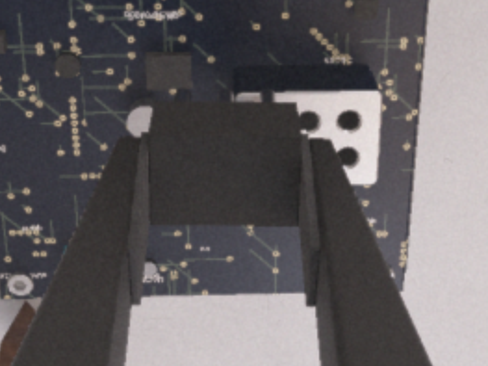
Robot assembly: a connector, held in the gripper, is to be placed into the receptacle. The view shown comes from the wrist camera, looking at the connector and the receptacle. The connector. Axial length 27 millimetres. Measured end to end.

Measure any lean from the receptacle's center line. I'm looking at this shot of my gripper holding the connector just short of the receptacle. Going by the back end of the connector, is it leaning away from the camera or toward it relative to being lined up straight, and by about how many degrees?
Toward the camera, 2.2°

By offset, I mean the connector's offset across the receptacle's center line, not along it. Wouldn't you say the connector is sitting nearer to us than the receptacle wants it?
Yes

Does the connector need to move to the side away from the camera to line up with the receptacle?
Yes

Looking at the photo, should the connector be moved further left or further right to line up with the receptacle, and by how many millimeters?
Further right, 15 mm
